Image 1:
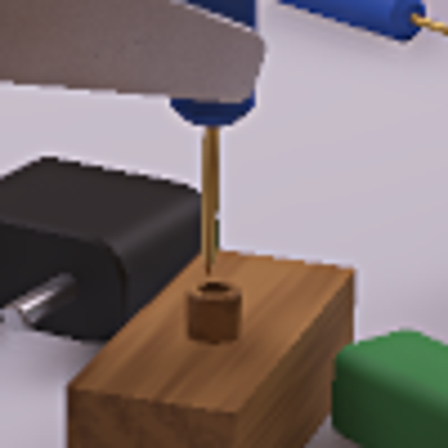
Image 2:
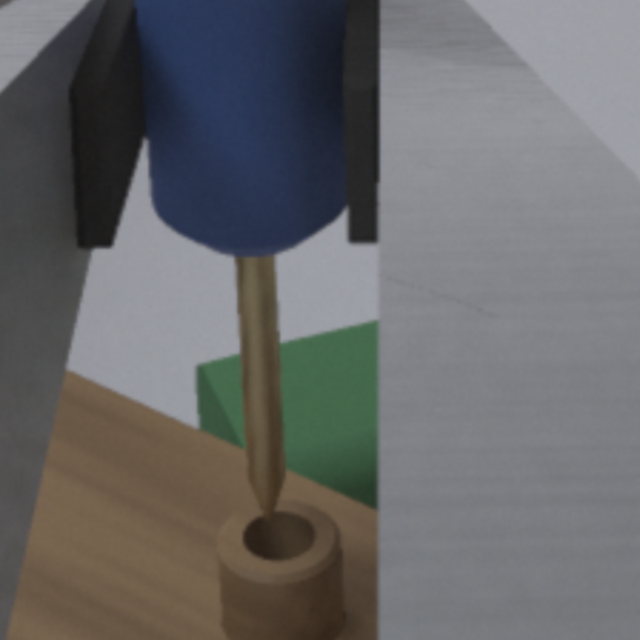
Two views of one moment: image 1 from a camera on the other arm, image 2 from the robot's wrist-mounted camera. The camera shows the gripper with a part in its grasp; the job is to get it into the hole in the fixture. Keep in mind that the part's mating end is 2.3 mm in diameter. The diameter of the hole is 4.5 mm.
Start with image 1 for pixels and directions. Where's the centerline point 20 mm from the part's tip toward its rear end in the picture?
(211, 134)
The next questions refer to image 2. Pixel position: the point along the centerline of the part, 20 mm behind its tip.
(254, 250)
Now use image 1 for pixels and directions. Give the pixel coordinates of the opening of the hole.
(213, 288)
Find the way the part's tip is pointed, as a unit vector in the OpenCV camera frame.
[-0.02, 0.91, 0.42]
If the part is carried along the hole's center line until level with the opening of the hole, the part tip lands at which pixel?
(208, 287)
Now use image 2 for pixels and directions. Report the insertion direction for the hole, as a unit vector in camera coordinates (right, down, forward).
[0.03, 0.86, 0.51]
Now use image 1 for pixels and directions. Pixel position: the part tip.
(208, 274)
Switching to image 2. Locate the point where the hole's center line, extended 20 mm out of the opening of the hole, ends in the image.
(265, 270)
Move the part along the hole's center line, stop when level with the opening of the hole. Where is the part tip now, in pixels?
(270, 543)
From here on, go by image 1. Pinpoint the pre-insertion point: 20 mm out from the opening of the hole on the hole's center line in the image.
(217, 148)
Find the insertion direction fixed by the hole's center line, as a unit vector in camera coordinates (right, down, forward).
[-0.02, 0.91, 0.41]
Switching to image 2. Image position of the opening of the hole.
(279, 536)
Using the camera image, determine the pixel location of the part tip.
(268, 519)
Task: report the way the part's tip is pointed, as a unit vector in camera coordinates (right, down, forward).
[0.03, 0.86, 0.51]
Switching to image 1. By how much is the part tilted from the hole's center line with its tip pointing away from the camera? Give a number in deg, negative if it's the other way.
0
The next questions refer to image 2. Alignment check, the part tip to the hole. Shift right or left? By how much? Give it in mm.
0.6 mm right
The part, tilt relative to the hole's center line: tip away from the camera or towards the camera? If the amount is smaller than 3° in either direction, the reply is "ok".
ok
